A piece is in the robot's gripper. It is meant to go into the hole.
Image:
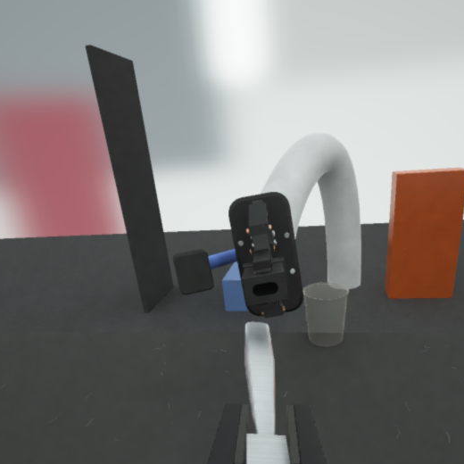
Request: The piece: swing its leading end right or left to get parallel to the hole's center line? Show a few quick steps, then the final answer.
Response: Leading end at [256, 324]
50 mm back along its center line: [259, 360]
If it were straight, that would be at [253, 361]
The difference has a component of 6.4 px right
At about 2.34 px/mm, that's 6.4 / 2.34 = 2.7 mm
Its tail end leans asin(2.7 / 50) = 3° that way, so its leading end points left
Answer: right
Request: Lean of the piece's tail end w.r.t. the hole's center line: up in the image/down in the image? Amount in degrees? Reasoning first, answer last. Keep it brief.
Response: Leading end at [256, 324]
50 mm back along its center line: [259, 360]
If it were straight, that would be at [253, 361]
The difference has a component of 0.6 px up in the image
At about 2.17 px/mm, that's 0.6 / 2.17 = 0.3 mm
Its tail end leans asin(0.3 / 50) = 0° that way
Answer: 0 deg
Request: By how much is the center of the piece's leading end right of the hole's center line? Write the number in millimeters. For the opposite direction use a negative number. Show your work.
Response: Leading end at [256, 324], hole at [265, 289]
Gap along the axis ≈ 21.5 mm
Pushed straight in, it lands at [257, 313]
Its miss has a component of 7.6 px left
Scale that way ≈ 1.66 px/mm
Offset = 7.6 / 1.66 = 4.6 mm
Answer: -4.6
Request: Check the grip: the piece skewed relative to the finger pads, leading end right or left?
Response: left
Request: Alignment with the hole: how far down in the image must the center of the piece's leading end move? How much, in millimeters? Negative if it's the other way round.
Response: -15.3
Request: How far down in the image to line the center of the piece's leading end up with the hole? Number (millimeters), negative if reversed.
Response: -15.3
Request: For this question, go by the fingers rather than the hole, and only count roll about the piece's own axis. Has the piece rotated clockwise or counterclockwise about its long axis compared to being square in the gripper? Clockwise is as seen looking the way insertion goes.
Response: clockwise
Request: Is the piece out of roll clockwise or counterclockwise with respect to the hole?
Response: clockwise
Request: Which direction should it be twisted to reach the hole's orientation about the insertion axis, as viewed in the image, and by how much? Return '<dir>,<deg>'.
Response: counterclockwise,15
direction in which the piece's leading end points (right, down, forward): [-0.05, -0.26, 0.97]
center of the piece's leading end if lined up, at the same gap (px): [264, 297]
